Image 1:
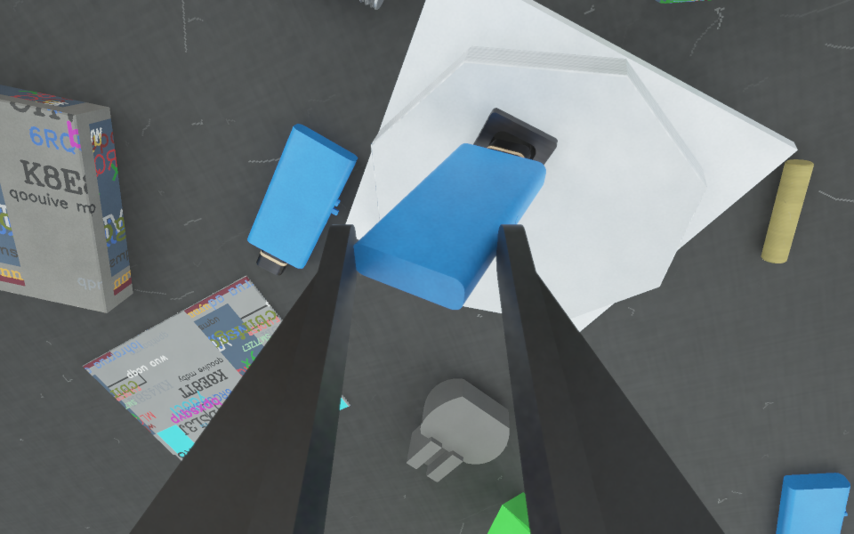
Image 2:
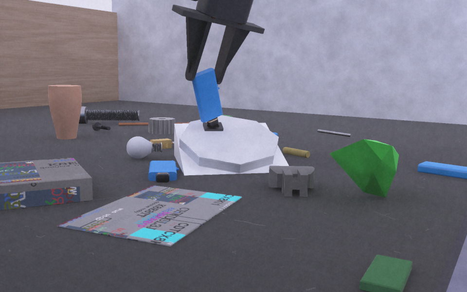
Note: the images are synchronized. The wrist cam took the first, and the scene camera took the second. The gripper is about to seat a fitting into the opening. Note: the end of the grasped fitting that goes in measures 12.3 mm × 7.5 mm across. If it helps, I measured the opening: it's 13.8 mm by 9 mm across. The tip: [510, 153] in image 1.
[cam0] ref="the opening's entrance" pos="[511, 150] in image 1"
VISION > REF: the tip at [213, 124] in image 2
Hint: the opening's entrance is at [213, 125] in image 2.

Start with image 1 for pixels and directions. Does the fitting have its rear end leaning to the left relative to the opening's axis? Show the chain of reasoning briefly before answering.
Tip at [510, 153]
50 mm back along its center line: [435, 241]
If it were straight, that would be at [481, 269]
The difference has a component of 51.1 px to the left
At about 4.38 px/mm, that's 51.1 / 4.38 = 11.7 mm
Its rear end leans asin(11.7 / 50) = 14° that way, so its tip points to the right
So: Yes

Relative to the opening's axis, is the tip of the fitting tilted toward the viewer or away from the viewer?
Away

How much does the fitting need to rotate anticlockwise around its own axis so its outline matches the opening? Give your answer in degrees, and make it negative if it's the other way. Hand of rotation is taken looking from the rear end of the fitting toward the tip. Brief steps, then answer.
Across its tip, its midline runs from [492, 148] to [529, 158]
Matched to the opening, that would run from [494, 142] to [527, 164]
So it's rolled about 22° anticlockwise
So: -22

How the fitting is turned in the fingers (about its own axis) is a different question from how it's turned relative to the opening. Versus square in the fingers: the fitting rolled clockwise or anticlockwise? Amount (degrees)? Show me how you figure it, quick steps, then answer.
Across its tip, its midline runs from [492, 148] to [529, 158]
Square in the fingers, that would run from [492, 149] to [529, 157]
So it's rolled about 2° clockwise
So: Clockwise, 2 deg
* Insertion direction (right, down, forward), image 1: [0.25, -0.69, 0.68]
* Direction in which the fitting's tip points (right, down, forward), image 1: [0.46, -0.56, 0.69]
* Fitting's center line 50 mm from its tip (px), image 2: [205, 84]
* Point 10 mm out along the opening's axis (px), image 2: [213, 117]
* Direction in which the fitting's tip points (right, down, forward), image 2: [0.16, 0.84, 0.52]
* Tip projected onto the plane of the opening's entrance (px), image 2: [213, 125]
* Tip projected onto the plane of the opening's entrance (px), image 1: [511, 150]

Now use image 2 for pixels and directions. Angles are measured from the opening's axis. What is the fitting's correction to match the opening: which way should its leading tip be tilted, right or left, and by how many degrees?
Left, 14 degrees

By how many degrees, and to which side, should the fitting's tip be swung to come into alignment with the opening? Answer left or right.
14 degrees, left

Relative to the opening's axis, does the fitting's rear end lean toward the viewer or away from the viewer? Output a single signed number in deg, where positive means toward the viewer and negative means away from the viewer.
2

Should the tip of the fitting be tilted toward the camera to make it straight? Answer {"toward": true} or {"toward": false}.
{"toward": true}
